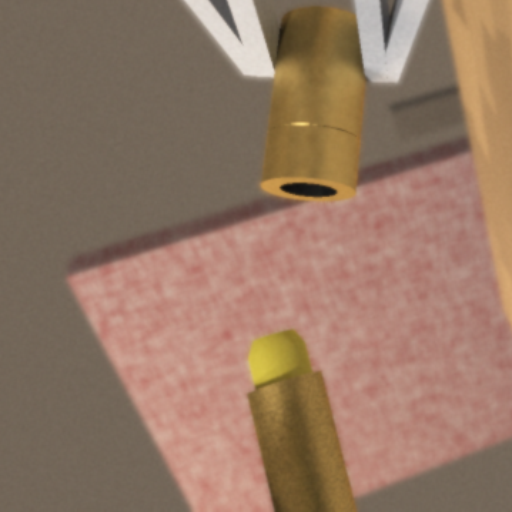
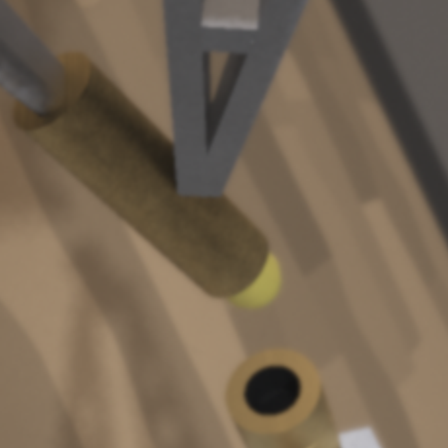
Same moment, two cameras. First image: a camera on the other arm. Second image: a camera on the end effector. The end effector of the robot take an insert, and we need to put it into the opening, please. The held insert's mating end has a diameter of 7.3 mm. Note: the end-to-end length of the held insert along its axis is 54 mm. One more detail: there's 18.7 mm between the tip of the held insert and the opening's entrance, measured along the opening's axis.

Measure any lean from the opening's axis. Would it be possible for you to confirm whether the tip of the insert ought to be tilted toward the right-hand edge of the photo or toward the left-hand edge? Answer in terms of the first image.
It ought to be tilted toward the right-hand edge.
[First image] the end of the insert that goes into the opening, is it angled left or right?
left
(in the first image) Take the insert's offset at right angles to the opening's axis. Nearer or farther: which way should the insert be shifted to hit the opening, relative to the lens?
Nearer
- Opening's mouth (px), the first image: (308, 190)
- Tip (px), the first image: (273, 335)
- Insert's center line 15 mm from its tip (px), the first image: (302, 454)
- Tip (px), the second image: (261, 288)
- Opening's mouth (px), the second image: (272, 390)
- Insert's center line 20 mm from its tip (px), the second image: (161, 194)
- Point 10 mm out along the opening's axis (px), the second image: (255, 348)
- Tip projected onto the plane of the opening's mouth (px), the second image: (291, 370)
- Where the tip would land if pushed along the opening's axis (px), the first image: (289, 193)
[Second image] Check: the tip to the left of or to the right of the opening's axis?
Right
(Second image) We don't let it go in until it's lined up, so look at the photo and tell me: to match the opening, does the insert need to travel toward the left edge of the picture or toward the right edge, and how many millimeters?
Toward the left edge, 3.2 mm
